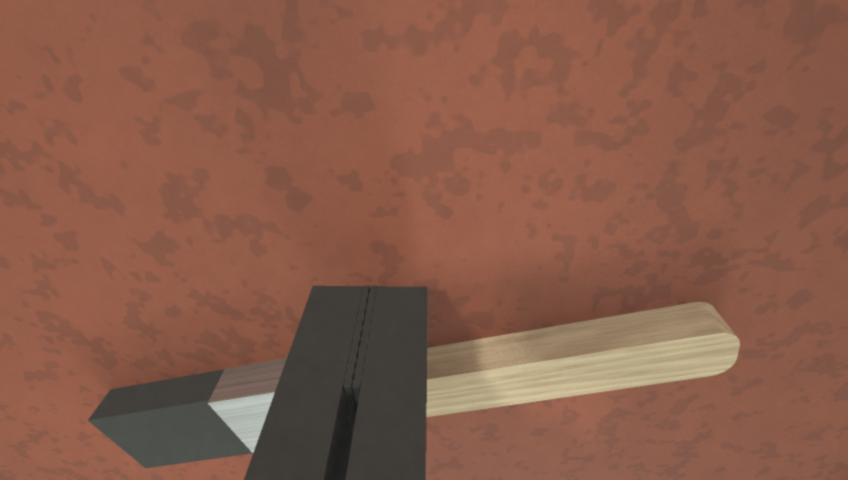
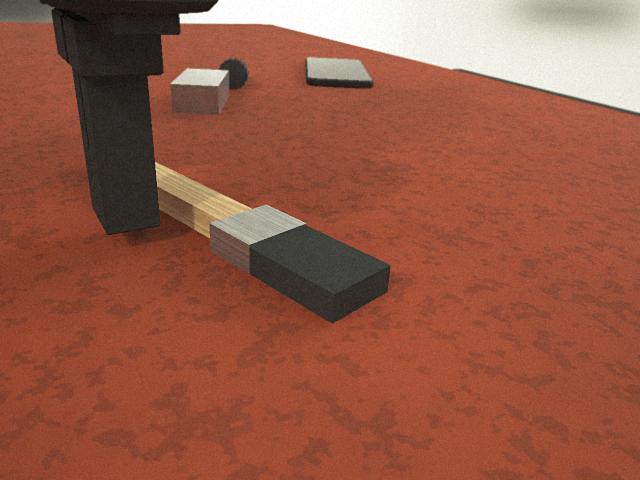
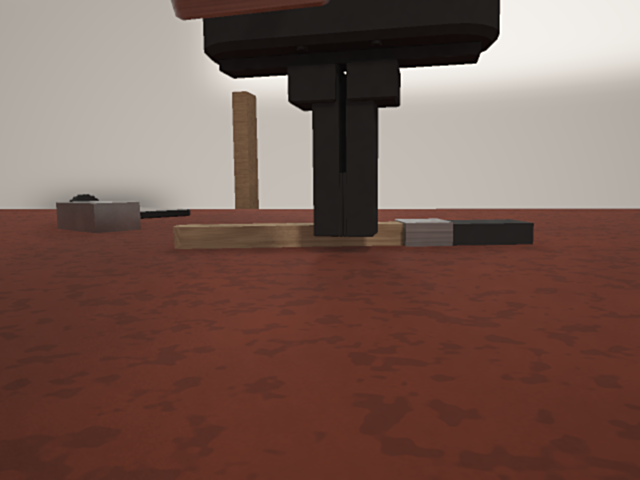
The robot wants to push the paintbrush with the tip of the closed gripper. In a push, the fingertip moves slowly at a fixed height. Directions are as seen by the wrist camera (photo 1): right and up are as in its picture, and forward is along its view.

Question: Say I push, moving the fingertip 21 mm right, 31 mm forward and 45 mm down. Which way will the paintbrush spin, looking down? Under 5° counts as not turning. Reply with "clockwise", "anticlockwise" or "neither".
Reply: clockwise
